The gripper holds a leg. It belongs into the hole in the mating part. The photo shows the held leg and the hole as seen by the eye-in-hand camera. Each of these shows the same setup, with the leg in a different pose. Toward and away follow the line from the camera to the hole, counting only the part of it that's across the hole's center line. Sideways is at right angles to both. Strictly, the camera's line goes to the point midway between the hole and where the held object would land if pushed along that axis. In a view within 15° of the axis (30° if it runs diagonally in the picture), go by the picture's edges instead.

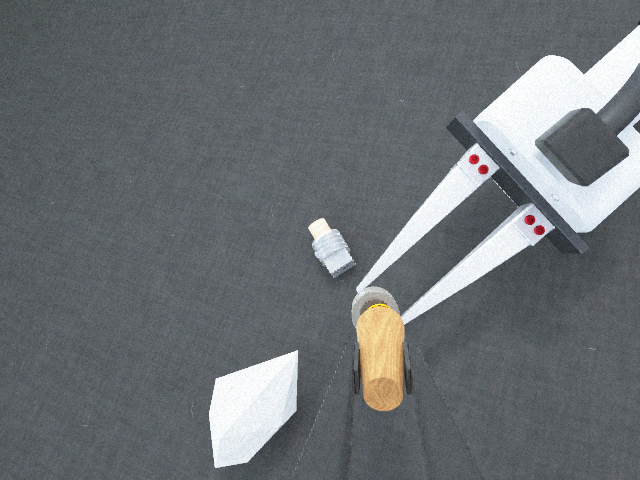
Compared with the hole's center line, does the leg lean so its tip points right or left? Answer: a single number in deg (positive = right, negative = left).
+2
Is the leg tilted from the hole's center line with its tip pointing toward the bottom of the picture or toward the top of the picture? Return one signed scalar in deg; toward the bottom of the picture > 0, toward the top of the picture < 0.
-17
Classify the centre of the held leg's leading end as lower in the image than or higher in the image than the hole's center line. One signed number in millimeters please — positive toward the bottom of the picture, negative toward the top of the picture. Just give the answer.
-2
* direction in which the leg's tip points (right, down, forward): [0.09, -0.28, 0.96]
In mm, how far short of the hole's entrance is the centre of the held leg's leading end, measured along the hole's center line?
Hard to tell from nearly end-on: roughly 0 to 18 mm. A side view would settle it.

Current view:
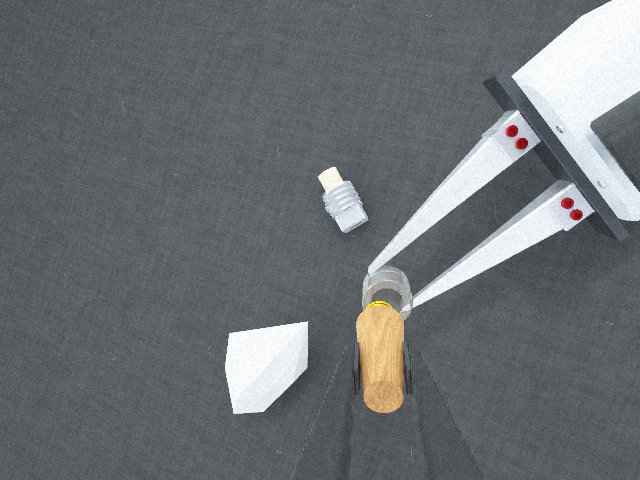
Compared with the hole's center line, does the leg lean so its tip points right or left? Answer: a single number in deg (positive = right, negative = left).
0
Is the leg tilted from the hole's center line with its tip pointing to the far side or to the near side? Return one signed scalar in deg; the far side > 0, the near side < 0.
-3
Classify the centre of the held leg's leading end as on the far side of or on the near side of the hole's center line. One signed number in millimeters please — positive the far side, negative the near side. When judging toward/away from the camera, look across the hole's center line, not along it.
+2
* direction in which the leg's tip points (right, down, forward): [0.08, -0.33, 0.94]
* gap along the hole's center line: 7 mm

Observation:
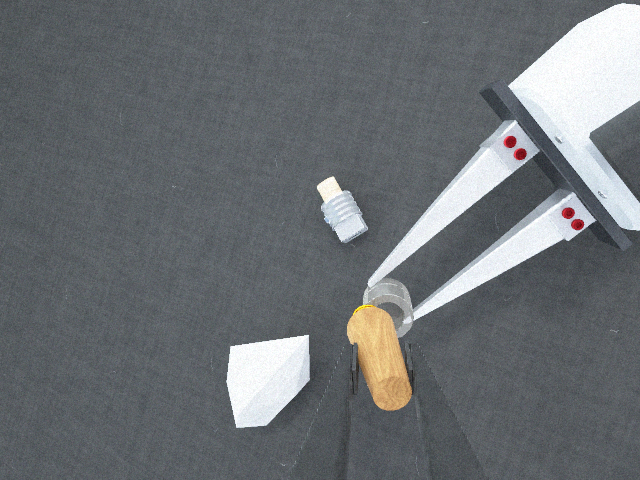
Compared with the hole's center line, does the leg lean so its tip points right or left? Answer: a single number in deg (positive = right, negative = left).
-10
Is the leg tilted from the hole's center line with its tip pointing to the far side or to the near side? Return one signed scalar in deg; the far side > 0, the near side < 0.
0
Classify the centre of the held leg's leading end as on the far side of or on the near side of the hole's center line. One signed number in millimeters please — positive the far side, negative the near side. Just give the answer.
-2
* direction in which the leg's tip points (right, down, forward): [-0.08, -0.27, 0.96]
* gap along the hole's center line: 4 mm

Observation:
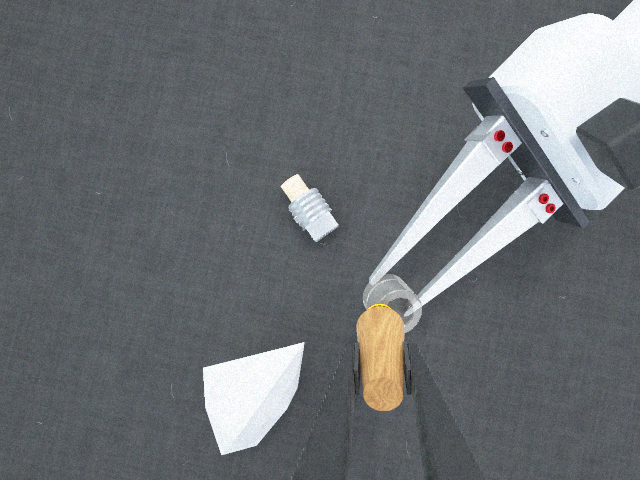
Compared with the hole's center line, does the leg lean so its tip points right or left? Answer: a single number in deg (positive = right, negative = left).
+13
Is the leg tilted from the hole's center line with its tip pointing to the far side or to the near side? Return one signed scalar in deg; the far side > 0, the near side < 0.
+10
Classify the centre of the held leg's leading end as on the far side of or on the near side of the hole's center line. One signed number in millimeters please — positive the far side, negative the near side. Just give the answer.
-7
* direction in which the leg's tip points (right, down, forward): [0.09, -0.28, 0.96]
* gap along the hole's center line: 2 mm

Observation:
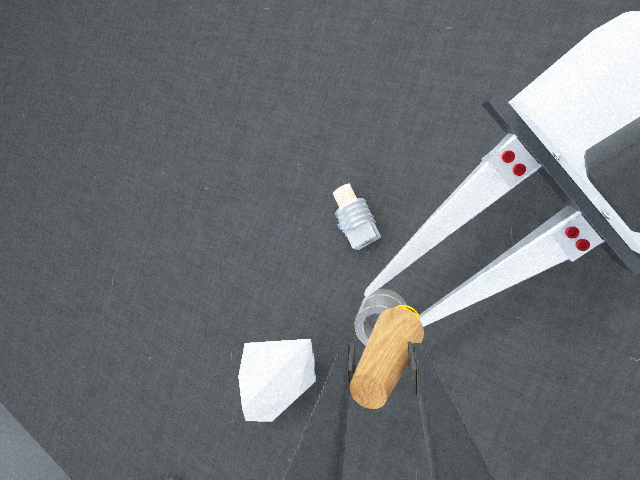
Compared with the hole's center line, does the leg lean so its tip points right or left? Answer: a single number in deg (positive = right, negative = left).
+9
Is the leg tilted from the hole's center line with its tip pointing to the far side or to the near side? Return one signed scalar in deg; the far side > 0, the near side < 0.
-2
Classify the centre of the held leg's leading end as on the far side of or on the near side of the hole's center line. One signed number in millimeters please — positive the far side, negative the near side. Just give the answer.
-11
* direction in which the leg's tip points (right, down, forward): [0.38, -0.27, 0.88]
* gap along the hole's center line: 2 mm

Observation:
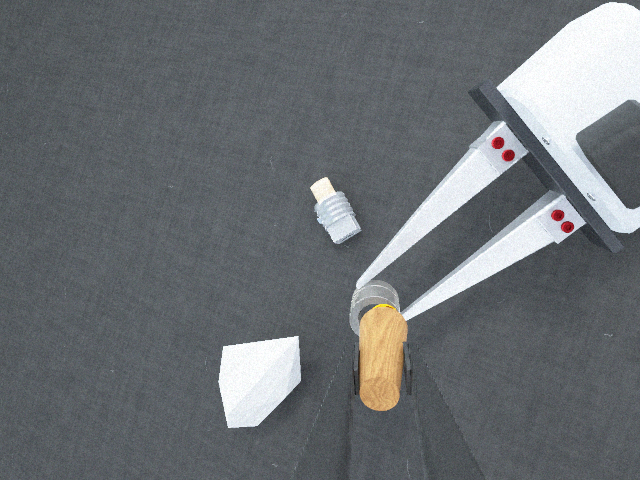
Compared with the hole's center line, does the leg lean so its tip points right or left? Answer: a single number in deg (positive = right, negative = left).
+2
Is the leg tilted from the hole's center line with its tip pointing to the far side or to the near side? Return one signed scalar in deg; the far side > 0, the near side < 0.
0
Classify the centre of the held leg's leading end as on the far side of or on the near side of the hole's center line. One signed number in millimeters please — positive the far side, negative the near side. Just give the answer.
-2
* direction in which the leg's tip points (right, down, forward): [0.15, -0.28, 0.95]
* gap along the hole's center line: 1 mm
